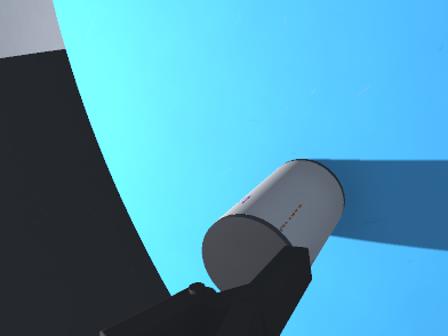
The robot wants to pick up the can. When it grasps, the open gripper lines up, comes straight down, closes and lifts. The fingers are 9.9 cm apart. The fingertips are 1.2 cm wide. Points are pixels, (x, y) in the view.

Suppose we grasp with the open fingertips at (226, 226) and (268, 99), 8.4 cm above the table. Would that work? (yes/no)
no
